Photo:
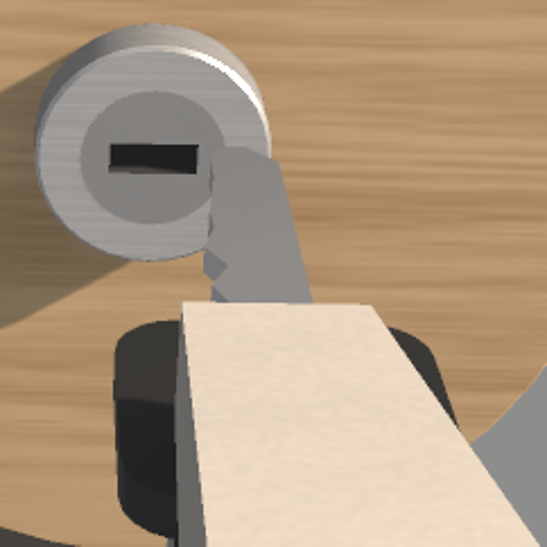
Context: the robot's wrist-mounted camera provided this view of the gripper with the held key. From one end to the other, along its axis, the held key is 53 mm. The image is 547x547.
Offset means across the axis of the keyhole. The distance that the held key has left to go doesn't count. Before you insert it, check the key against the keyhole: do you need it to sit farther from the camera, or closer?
Farther
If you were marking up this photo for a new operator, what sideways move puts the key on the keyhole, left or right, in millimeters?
Left, 6.8 mm
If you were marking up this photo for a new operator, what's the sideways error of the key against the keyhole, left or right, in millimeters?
Right, 6.8 mm
